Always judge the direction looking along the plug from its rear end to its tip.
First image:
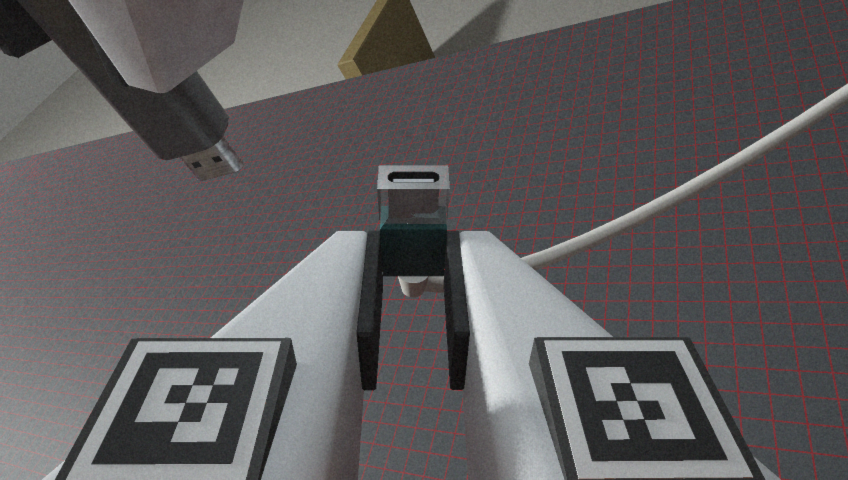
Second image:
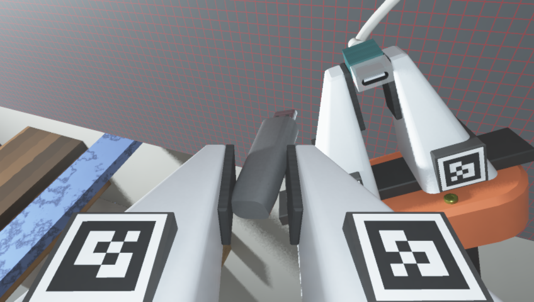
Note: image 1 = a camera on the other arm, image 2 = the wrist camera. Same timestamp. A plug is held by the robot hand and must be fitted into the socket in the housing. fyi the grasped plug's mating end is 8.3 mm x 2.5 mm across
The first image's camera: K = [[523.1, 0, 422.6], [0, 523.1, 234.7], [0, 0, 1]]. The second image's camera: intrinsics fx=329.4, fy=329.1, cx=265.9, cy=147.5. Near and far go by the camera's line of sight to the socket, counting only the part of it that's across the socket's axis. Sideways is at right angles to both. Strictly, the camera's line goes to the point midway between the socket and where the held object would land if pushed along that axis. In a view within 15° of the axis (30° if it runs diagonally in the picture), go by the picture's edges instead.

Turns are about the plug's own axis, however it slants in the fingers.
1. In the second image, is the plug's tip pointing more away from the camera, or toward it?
Away

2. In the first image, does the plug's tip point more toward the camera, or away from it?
Away

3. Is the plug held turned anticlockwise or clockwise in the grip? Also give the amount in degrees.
23 degrees anticlockwise

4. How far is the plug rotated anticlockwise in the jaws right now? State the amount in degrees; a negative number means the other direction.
23
